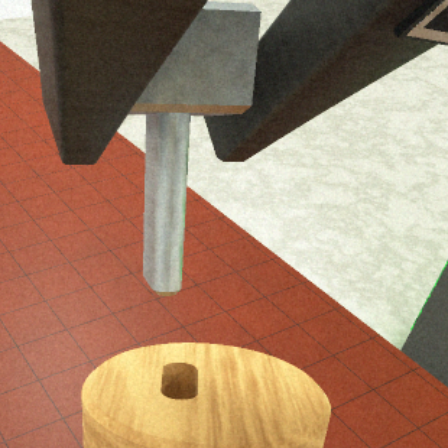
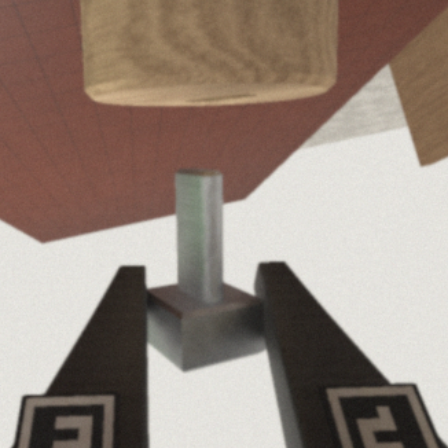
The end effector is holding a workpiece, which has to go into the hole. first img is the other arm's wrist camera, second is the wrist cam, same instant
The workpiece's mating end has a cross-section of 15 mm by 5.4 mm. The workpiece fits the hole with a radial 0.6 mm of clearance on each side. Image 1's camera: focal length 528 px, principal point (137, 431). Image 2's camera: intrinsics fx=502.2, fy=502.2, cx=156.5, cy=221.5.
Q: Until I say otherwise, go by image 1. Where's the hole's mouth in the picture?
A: (179, 379)

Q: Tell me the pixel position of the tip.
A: (161, 286)

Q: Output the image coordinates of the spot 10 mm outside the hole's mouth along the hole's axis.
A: (183, 327)

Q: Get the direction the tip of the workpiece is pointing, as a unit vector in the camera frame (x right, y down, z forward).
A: [-0.01, 0.87, 0.50]

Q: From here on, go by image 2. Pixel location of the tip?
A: (197, 169)

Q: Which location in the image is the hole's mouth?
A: (219, 98)

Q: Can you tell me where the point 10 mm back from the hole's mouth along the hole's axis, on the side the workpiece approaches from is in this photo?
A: (219, 151)

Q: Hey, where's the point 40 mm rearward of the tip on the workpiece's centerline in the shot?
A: (200, 344)

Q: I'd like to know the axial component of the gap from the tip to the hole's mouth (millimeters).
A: 13.9 mm

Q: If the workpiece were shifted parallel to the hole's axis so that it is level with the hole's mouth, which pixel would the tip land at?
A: (196, 103)

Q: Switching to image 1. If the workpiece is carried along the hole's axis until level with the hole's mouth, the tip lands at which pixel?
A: (158, 356)

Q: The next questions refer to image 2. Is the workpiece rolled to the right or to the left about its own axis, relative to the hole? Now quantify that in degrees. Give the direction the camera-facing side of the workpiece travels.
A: Left, 13 degrees

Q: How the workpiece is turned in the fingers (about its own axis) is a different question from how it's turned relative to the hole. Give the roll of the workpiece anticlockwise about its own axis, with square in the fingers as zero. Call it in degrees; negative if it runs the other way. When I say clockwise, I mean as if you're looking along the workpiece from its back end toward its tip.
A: -25

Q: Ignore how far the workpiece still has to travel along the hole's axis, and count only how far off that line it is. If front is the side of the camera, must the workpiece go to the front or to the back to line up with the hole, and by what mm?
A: To the front, 10.9 mm.

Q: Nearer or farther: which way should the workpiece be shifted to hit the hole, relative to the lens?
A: Nearer

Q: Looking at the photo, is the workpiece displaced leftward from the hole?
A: Yes

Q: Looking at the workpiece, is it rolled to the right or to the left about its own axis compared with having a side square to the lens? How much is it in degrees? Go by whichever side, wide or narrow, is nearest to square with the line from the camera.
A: Right, 30 degrees

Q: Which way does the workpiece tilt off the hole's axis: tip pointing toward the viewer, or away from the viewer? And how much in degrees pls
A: Toward, 1 degree

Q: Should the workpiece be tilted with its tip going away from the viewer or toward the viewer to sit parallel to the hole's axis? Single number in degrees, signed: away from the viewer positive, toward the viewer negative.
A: 1
